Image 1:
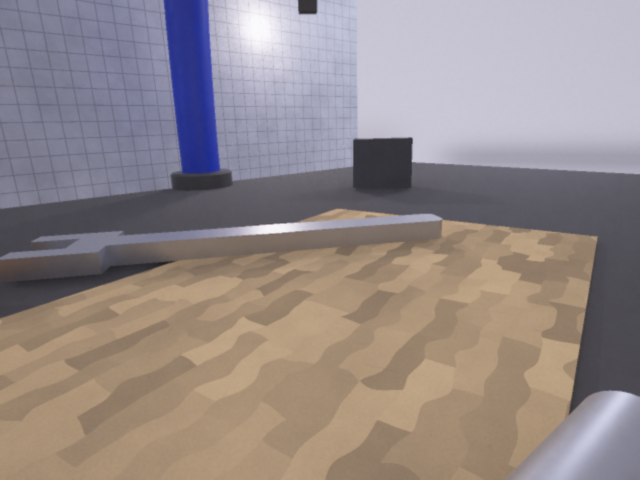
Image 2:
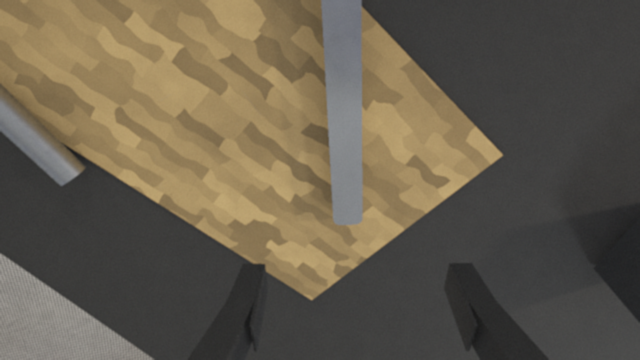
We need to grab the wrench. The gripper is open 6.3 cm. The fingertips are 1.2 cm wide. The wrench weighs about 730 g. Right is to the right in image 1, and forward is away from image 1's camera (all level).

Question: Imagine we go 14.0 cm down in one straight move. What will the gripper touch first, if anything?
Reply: Nothing
